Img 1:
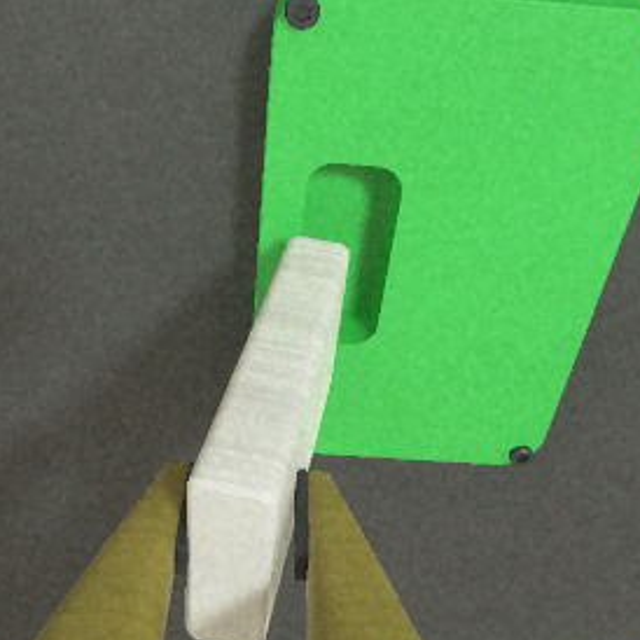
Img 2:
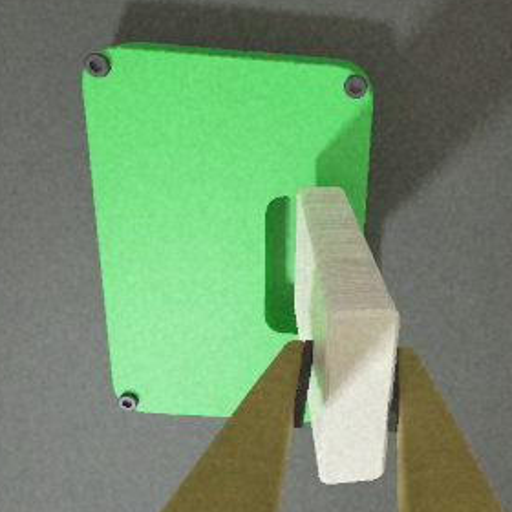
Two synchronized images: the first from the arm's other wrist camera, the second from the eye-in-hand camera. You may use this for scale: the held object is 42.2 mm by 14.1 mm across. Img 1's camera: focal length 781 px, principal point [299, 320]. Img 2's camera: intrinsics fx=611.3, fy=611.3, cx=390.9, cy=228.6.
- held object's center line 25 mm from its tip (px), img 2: [328, 287]
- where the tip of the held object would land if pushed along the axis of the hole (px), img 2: [320, 240]
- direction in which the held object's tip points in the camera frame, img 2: [-0.21, -0.38, 0.90]
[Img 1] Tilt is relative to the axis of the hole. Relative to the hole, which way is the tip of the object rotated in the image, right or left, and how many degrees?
Right, 11 degrees
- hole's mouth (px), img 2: [298, 268]
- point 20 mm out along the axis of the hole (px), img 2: [290, 297]
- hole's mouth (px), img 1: [343, 261]
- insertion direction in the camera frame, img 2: [-0.02, -0.37, 0.93]
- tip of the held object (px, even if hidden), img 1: [311, 314]
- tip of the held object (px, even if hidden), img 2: [318, 249]
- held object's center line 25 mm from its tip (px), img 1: [289, 380]
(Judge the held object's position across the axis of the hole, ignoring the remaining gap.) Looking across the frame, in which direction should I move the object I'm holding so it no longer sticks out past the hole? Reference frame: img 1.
To the right.
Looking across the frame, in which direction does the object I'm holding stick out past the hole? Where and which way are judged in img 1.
To the left.
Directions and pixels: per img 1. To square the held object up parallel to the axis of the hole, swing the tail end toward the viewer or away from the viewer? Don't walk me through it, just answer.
away
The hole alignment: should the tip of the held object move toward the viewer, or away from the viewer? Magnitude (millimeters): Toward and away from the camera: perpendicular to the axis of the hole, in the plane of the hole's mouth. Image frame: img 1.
10 mm toward
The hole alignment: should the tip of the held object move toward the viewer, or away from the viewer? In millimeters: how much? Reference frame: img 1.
10 mm toward
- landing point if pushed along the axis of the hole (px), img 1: [310, 295]
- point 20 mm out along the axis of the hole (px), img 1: [347, 310]
